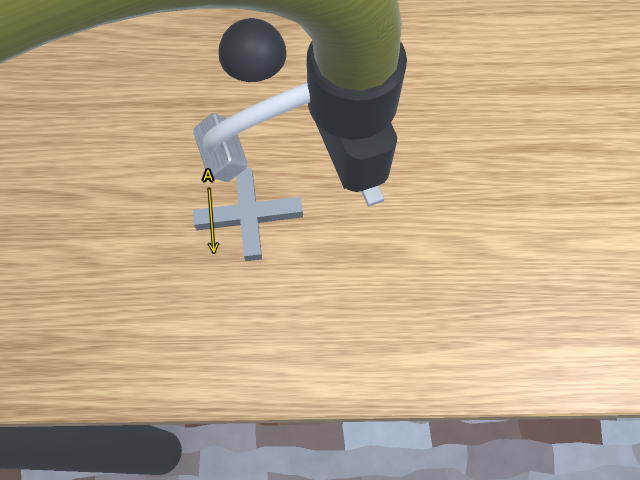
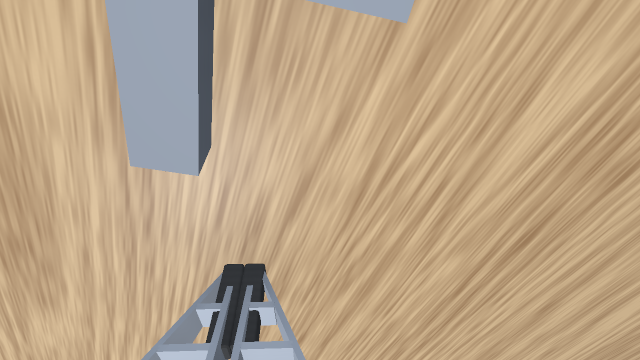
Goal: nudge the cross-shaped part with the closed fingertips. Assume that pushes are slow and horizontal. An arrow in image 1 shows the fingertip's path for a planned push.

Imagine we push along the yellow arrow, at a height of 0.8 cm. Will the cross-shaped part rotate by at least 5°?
Yes.
